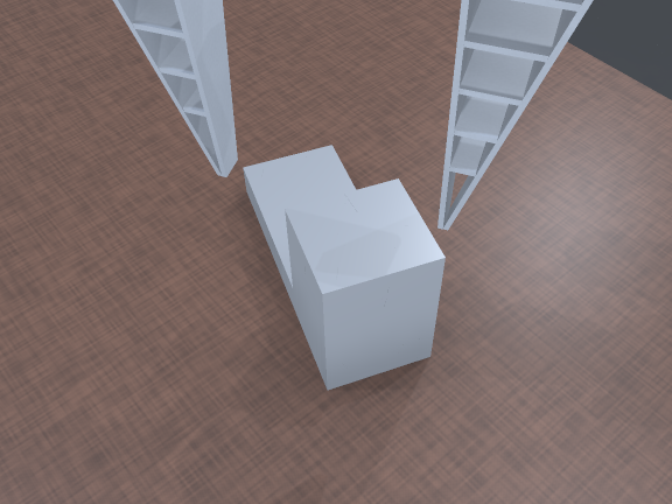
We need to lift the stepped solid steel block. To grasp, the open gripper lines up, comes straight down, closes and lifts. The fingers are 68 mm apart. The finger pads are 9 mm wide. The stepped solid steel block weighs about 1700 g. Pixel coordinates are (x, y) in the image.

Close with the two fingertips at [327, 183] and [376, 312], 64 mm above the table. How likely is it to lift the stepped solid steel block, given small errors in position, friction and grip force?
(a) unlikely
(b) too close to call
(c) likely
b
